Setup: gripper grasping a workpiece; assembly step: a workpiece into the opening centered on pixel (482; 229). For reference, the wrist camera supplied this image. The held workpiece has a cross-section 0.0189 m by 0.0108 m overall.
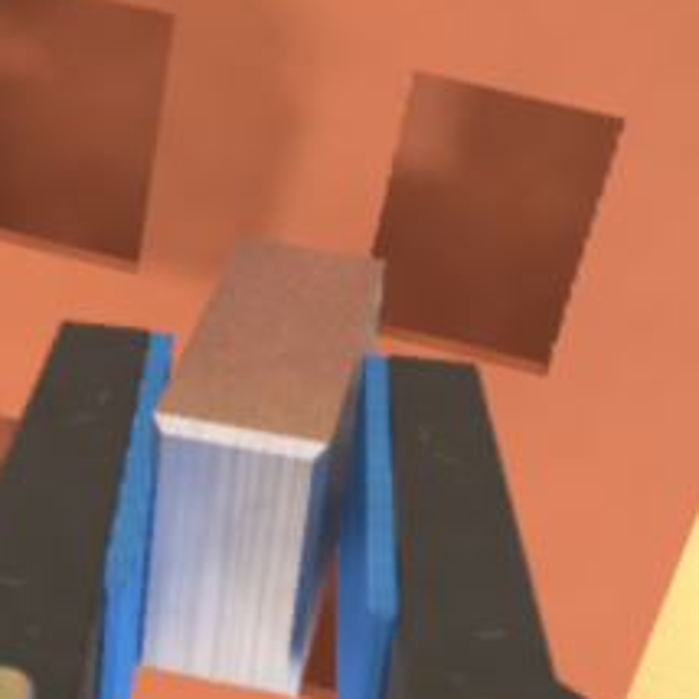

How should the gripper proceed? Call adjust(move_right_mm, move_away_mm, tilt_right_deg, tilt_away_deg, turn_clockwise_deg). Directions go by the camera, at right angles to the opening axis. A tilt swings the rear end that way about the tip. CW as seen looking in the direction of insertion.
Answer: adjust(10.9, -9.6, 1, 8, 5)
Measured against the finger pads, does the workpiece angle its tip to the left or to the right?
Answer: Right
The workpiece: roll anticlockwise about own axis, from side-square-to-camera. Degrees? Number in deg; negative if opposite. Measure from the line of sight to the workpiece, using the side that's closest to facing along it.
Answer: 12
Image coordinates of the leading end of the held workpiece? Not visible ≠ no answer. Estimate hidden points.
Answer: [300, 357]
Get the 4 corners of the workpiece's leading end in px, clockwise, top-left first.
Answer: [251, 243], [374, 264], [347, 465], [230, 444]
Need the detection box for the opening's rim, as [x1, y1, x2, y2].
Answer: [352, 69, 626, 377]
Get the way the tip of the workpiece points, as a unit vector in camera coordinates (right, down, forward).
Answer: [0.22, -0.41, 0.89]
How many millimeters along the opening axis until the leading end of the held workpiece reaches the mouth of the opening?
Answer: 9 mm
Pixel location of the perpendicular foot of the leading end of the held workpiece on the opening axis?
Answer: [470, 290]
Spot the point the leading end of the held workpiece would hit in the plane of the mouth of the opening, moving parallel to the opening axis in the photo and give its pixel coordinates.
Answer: [319, 295]
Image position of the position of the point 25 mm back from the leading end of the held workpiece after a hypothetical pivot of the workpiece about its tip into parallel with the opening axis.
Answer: [231, 576]
